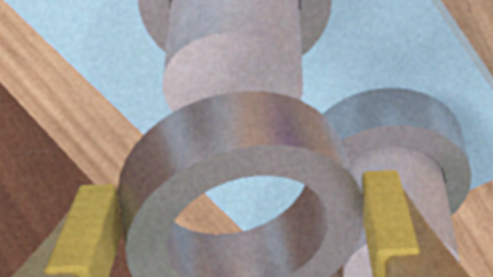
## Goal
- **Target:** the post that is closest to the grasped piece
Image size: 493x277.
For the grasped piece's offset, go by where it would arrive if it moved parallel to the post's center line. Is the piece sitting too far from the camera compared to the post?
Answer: Yes
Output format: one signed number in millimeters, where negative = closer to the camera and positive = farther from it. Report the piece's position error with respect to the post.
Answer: 4.2
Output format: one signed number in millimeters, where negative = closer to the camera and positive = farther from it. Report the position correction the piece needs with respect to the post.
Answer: -4.2
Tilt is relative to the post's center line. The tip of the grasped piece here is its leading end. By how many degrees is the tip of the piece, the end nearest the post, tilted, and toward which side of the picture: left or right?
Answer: 11° to the left
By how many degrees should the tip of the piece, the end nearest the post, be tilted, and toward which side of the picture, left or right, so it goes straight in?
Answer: 11° to the right
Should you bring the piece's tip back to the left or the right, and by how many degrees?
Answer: The right, 11°
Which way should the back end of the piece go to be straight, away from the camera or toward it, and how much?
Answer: Away from the camera, 2 degrees.
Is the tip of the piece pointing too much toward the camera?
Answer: No
